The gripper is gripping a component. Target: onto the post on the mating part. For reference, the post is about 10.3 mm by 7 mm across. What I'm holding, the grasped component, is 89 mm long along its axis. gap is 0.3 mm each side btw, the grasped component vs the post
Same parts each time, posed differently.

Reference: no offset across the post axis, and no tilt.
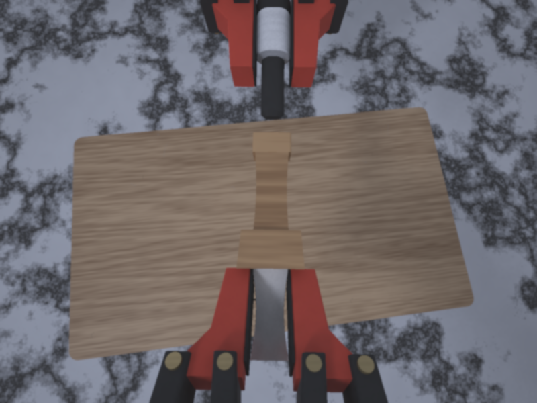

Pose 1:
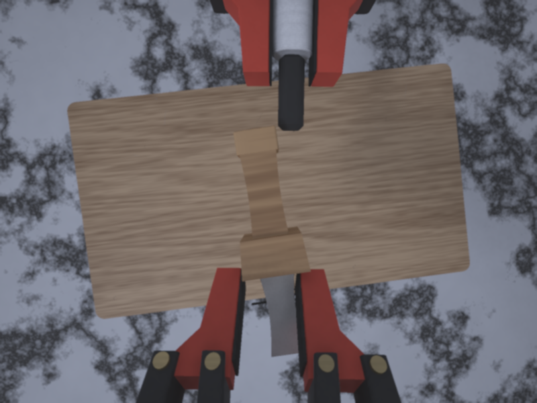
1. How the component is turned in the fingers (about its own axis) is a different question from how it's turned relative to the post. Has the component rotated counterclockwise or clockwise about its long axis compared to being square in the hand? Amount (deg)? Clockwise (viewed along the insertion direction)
0 degrees
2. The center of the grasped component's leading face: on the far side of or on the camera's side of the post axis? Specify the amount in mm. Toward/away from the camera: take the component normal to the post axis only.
camera's side, 3.6 mm
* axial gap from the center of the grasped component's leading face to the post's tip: 1.5 mm

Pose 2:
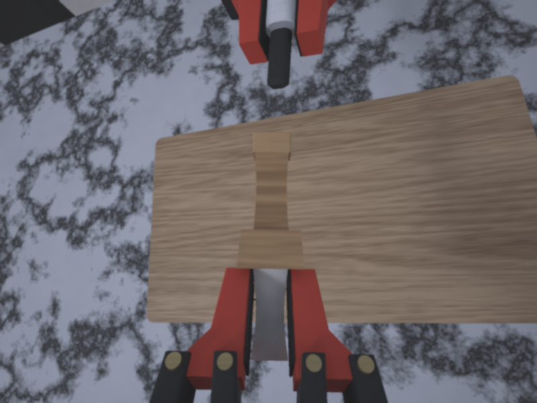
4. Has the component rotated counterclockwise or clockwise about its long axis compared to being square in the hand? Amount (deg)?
0 degrees
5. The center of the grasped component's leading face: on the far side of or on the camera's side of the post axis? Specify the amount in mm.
camera's side, 1.7 mm
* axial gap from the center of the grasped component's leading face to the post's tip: 25.2 mm

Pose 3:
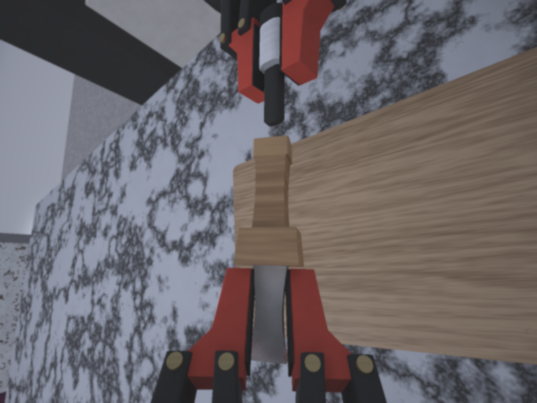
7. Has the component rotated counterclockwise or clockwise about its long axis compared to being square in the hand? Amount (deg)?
counterclockwise, 13 degrees
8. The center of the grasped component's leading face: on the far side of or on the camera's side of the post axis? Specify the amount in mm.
0.0 mm
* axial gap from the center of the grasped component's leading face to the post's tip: 9.3 mm

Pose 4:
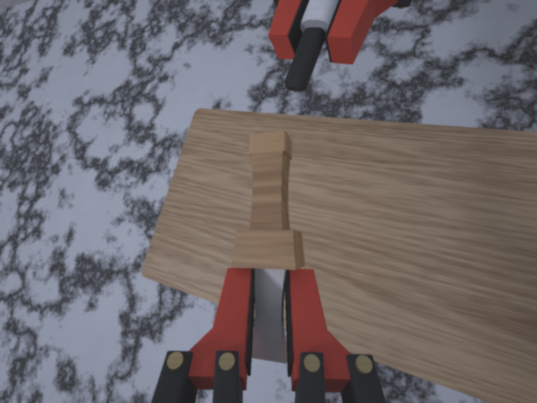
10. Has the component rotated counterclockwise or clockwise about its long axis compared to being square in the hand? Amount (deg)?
counterclockwise, 18 degrees
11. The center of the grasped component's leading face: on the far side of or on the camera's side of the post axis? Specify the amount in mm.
far side, 3.8 mm
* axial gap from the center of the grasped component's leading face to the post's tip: 22.2 mm

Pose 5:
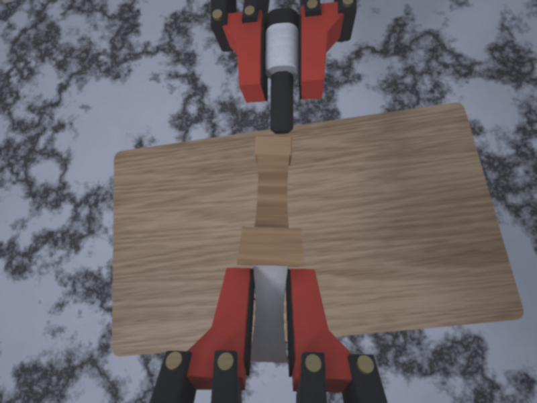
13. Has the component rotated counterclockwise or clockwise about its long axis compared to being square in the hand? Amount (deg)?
0 degrees
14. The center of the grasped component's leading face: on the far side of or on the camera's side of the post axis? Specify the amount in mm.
far side, 3.5 mm
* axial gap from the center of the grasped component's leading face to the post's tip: 3.5 mm
